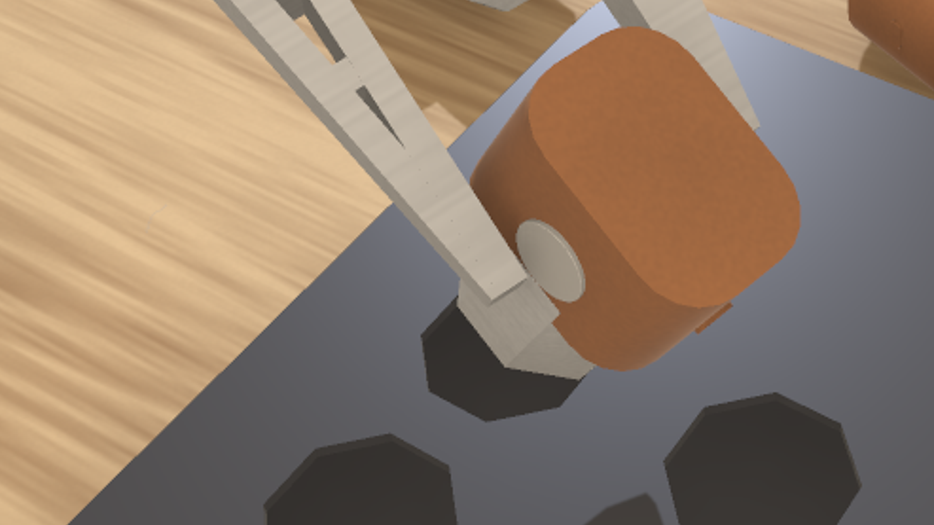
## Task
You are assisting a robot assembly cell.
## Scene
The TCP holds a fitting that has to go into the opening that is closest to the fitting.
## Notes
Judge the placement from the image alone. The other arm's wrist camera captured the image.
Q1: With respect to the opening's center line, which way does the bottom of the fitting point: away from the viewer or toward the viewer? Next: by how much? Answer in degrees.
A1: 23° away
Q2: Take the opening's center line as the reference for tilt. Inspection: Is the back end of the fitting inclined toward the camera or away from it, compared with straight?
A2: The back end is inclined 23° toward the camera.
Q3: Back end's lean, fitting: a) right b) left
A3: a
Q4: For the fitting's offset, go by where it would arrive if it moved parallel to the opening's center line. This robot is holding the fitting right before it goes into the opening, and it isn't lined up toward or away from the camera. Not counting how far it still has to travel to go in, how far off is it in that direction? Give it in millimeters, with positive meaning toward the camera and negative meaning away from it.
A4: +6.0 mm
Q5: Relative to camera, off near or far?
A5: Near
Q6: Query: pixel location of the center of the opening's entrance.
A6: x=510, y=345
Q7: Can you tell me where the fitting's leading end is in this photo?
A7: x=546, y=289
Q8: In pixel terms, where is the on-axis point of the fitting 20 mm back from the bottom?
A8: x=606, y=226
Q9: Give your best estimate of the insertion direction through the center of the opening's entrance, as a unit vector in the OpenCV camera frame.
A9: [0.03, 0.72, 0.69]
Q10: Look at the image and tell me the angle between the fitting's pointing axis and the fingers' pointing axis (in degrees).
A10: 86
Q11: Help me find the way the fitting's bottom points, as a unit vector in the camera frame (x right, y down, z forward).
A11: [-0.40, 0.43, 0.81]
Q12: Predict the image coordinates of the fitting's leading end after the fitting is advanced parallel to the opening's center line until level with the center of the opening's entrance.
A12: x=559, y=375
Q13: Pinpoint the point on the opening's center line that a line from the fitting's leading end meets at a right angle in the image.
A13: x=495, y=259
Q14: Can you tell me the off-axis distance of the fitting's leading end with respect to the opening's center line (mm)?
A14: 8.0
